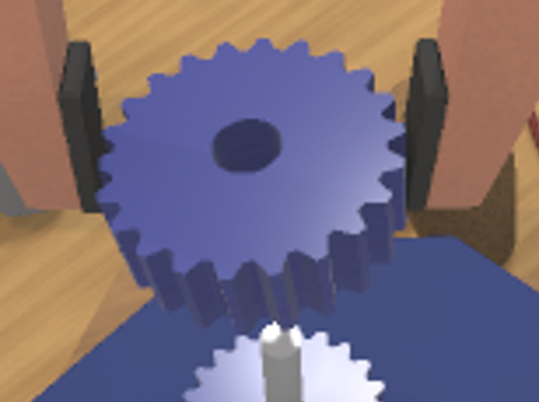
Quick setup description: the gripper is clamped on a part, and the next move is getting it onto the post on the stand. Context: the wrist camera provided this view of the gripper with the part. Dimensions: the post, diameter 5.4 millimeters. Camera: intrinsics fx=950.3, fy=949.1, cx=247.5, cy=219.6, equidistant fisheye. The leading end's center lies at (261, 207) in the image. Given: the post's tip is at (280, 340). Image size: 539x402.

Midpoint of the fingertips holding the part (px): (253, 185)
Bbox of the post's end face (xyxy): [260, 322, 301, 357]
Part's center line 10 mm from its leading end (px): (246, 147)
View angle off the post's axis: 31°
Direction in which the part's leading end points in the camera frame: [0.15, 0.59, 0.79]
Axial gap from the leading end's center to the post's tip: 26.4 mm
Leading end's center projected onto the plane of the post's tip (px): (270, 332)
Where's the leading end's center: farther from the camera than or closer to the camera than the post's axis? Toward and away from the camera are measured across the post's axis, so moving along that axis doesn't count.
Farther
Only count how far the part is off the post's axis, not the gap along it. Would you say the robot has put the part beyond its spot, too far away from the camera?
Yes
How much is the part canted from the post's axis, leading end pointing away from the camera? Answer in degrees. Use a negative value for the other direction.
1
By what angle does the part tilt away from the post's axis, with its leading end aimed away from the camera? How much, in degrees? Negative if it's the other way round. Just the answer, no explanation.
1
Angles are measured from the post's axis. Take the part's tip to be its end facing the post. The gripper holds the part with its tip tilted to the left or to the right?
The tip is tilted to the right.
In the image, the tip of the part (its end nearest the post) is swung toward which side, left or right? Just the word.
right
